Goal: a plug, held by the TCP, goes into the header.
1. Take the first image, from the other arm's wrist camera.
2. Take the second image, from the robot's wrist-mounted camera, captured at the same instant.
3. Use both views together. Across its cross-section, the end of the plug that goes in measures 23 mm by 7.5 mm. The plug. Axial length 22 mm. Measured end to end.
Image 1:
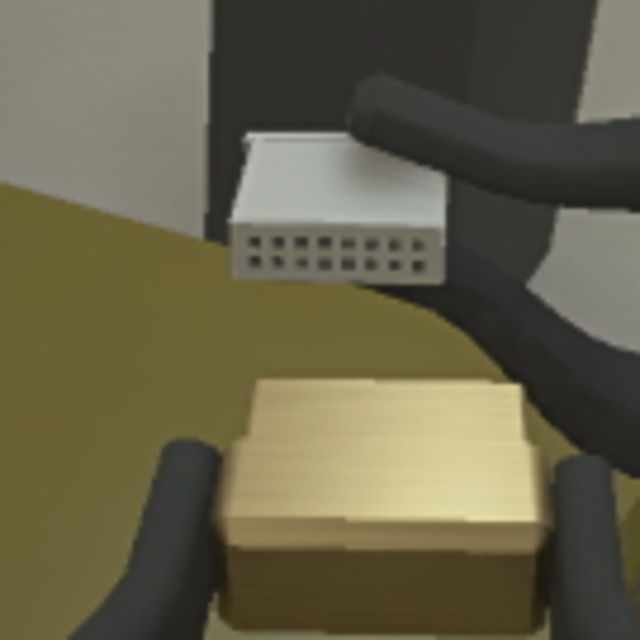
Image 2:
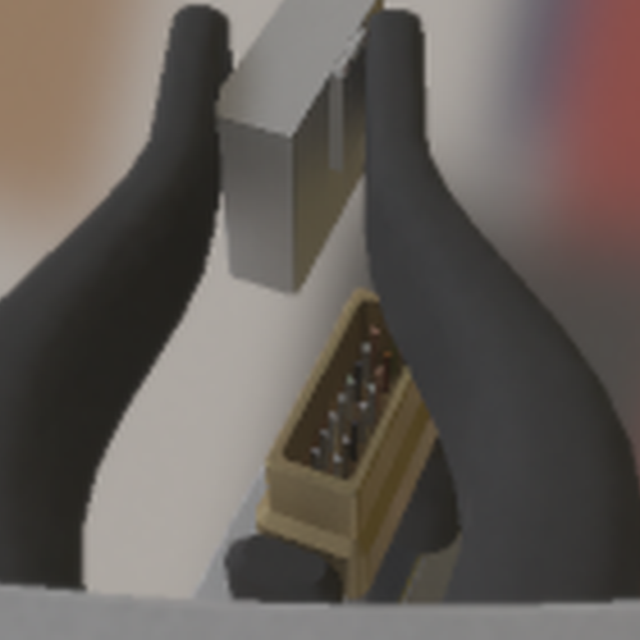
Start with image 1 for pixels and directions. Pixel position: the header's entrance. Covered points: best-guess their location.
[388, 423]

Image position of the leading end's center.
[336, 253]

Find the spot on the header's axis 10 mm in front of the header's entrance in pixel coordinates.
[391, 365]

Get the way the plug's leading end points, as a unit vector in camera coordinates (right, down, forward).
[-0.01, 0.65, -0.76]

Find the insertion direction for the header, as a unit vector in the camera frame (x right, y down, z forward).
[-0.01, 0.65, -0.76]

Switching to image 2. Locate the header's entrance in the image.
[356, 384]

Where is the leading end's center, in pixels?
[306, 207]

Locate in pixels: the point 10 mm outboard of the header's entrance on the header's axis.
[358, 329]

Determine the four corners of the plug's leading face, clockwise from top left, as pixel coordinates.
[315, 126], [379, 144], [296, 299], [225, 277]

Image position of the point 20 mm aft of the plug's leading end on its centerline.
[304, 59]

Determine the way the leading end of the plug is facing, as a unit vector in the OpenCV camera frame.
[-0.02, 0.77, 0.64]

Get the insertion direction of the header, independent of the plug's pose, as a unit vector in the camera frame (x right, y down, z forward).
[-0.02, 0.77, 0.64]

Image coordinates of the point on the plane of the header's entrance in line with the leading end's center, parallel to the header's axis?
[308, 320]

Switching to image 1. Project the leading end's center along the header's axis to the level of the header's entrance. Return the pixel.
[324, 351]

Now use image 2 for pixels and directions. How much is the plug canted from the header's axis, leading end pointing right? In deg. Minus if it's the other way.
0

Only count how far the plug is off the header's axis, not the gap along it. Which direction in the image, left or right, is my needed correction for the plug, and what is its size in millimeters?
Right, 5.4 mm

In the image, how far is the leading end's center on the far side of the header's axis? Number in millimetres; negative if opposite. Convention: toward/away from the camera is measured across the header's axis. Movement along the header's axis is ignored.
8.9

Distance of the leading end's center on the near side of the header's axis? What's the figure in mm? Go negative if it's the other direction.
-8.9

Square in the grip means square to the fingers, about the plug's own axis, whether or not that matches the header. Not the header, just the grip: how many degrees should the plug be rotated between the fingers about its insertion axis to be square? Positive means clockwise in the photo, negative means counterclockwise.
-20°

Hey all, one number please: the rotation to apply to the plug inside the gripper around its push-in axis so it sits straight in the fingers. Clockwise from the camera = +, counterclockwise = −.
-20°

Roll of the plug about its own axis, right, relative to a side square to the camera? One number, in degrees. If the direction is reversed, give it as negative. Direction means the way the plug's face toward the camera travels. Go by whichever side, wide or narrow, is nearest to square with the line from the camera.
-23

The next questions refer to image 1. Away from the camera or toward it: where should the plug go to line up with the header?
Away from it

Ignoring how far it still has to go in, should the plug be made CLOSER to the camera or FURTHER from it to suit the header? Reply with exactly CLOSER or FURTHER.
FURTHER
